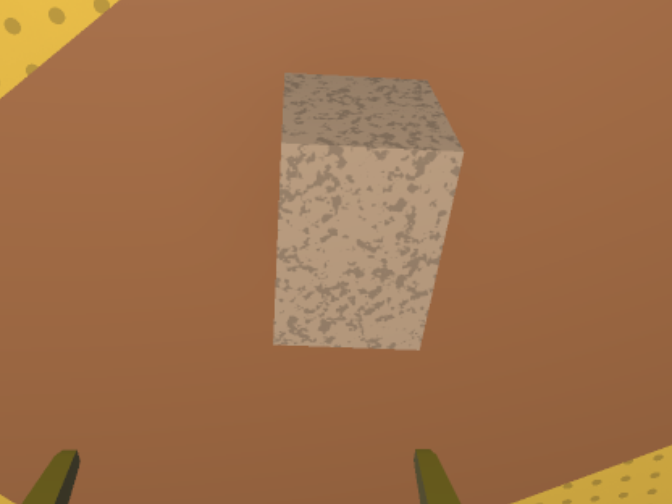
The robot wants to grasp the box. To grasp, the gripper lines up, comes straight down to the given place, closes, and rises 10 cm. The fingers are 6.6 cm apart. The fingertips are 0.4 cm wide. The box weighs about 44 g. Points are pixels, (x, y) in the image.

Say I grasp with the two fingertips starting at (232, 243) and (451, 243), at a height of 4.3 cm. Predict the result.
It's held firmly, and lifts cleanly.
